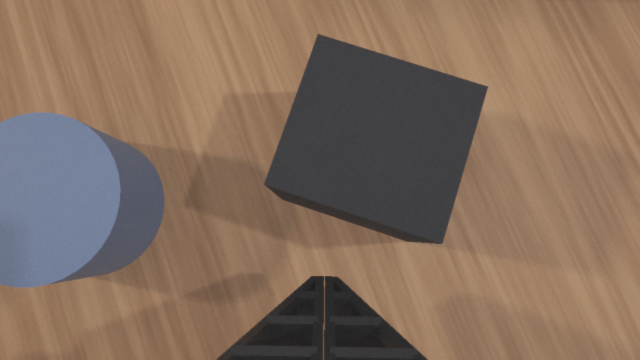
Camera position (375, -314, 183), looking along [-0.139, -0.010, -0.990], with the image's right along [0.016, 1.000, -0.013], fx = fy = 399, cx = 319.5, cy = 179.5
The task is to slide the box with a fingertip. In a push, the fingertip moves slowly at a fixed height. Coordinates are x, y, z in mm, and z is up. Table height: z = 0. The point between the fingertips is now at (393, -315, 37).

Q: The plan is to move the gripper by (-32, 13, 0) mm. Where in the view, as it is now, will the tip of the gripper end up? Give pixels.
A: (357, 196)

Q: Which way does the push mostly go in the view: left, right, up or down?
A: up

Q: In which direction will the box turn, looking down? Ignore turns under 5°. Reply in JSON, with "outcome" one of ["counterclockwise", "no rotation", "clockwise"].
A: {"outcome": "no rotation"}
